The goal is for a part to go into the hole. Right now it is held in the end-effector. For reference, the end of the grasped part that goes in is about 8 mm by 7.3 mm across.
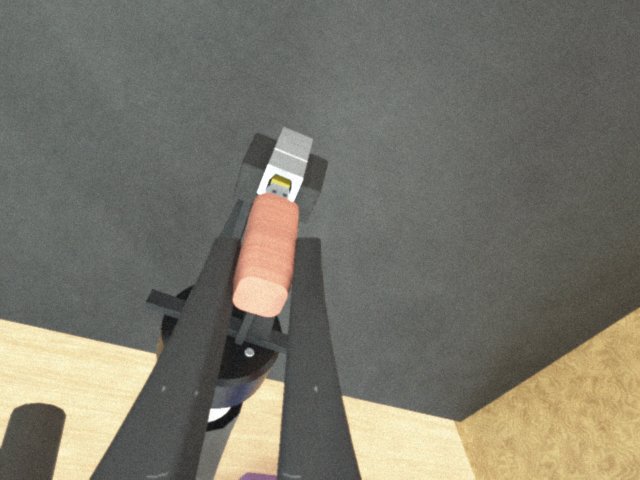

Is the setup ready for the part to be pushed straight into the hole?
No. Swing the part's tail end 4° to the left, pivoting on its tip. Then push it straight in.
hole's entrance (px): (279, 185)
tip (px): (277, 194)
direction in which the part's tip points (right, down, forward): [0.01, -0.56, 0.83]
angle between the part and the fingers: 1°
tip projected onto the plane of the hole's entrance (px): (279, 185)
